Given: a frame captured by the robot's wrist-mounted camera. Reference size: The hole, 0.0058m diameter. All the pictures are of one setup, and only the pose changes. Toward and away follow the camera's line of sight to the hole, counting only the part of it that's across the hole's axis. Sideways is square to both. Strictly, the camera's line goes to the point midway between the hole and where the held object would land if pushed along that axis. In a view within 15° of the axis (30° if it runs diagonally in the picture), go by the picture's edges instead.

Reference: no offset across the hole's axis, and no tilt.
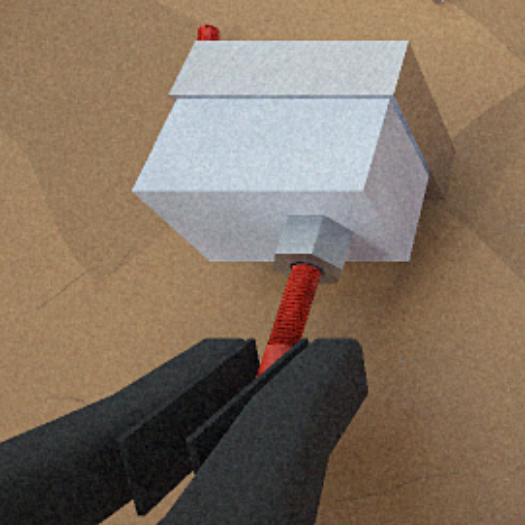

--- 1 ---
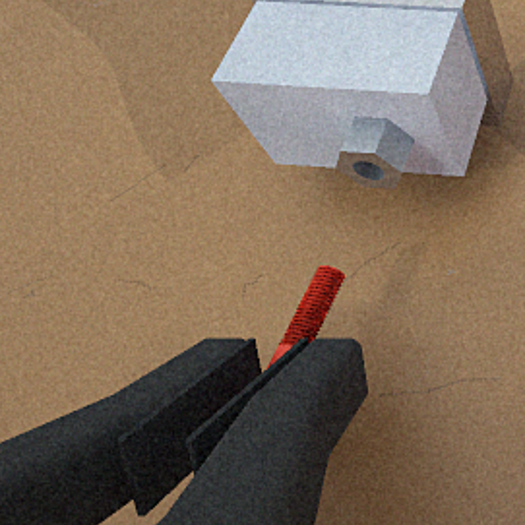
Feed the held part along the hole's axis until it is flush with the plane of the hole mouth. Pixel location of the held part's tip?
[364, 188]

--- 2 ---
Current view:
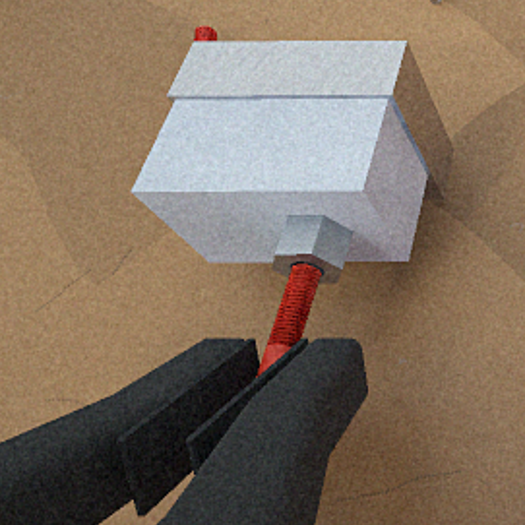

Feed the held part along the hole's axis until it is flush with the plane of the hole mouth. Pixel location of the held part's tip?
[307, 269]

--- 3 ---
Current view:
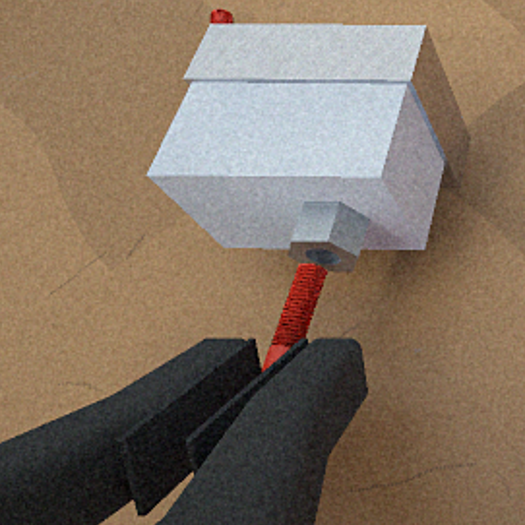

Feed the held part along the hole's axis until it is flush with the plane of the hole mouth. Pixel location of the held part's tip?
[315, 262]

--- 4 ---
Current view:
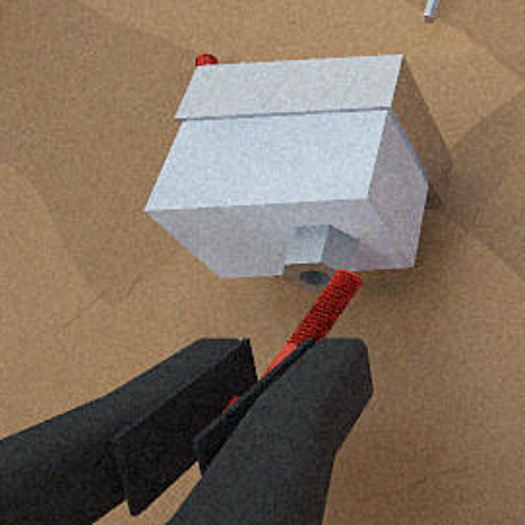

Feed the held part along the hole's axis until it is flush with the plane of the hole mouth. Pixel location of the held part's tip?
[353, 264]

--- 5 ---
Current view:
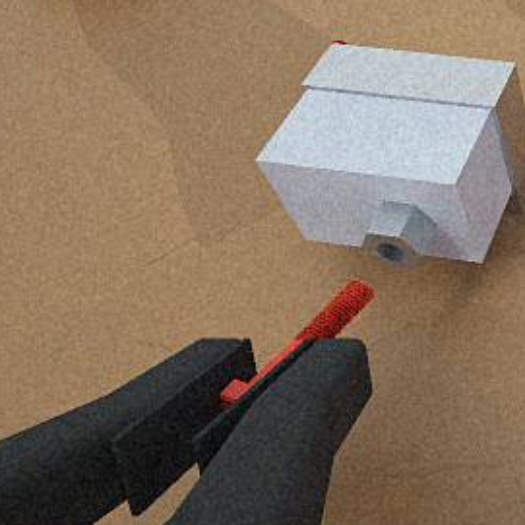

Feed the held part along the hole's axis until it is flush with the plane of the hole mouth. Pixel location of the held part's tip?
[384, 248]

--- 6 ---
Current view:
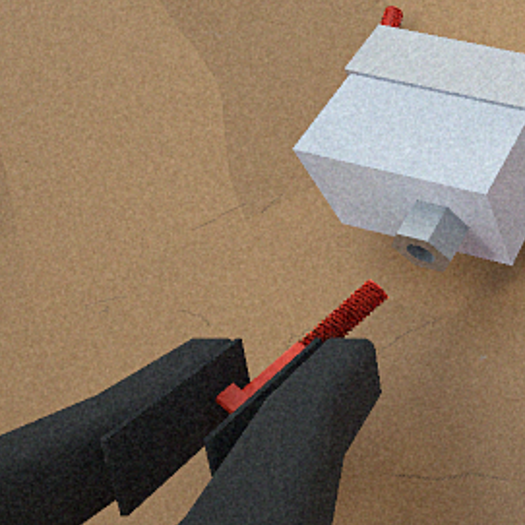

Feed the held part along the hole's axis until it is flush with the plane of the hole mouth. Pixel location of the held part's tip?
[407, 240]

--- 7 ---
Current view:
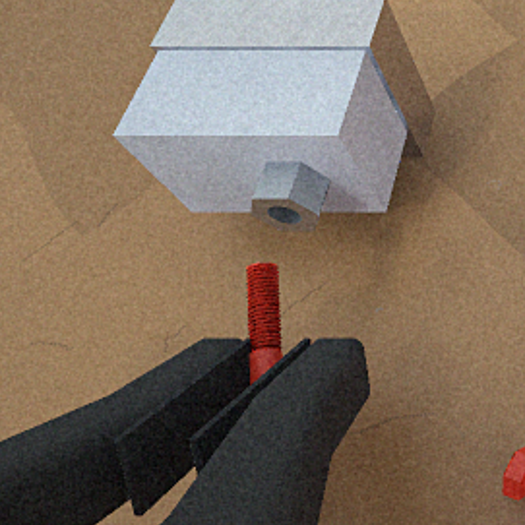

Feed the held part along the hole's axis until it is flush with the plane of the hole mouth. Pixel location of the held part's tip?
[282, 210]
